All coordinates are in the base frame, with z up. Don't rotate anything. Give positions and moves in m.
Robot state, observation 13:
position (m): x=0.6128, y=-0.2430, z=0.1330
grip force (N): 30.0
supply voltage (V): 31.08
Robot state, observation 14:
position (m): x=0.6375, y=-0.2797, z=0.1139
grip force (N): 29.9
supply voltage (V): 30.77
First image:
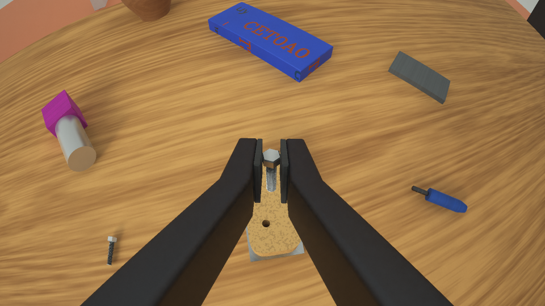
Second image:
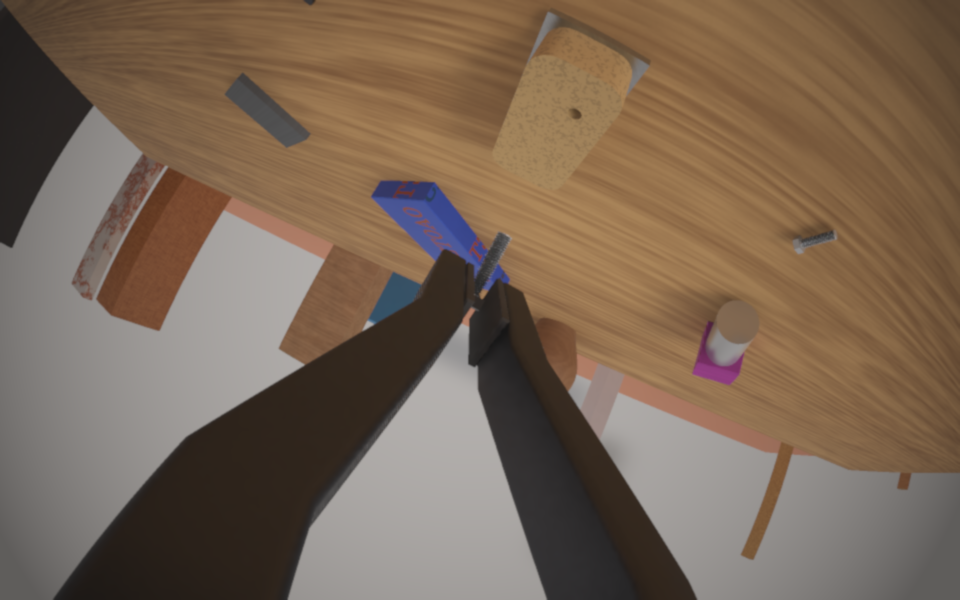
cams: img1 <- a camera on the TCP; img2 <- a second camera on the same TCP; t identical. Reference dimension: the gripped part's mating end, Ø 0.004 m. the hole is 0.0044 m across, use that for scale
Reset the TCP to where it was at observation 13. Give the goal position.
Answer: x=0.6128, y=-0.2430, z=0.1330
